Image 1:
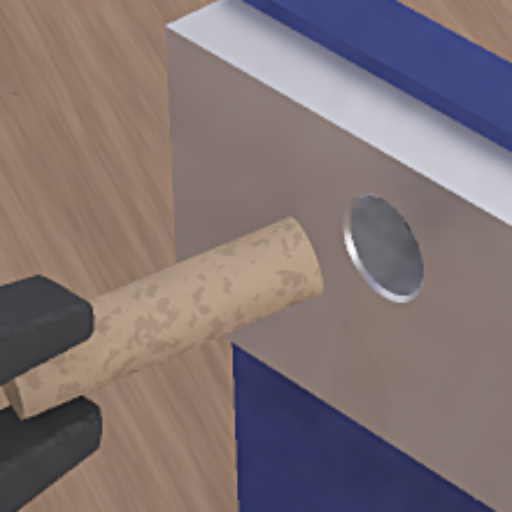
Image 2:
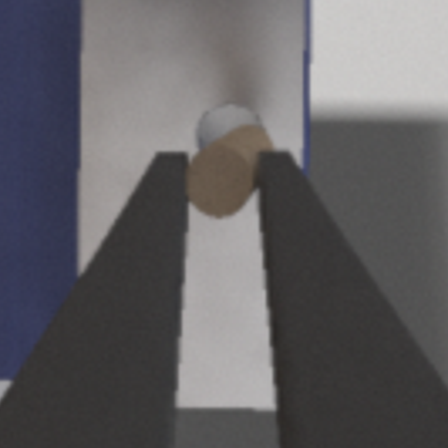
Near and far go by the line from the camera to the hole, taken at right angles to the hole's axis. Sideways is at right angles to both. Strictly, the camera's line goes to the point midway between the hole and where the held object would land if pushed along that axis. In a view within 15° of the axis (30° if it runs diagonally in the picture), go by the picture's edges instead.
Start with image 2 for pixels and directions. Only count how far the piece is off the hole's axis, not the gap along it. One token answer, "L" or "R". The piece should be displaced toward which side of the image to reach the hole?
L

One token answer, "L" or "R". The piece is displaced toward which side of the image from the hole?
R

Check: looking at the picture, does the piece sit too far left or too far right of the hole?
Too far right

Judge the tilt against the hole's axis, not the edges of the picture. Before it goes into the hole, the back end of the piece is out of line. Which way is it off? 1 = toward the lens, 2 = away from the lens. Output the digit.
1

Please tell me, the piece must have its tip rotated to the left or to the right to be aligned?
To the left.

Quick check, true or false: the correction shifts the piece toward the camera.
False

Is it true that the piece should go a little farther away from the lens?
Yes

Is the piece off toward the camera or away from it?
toward
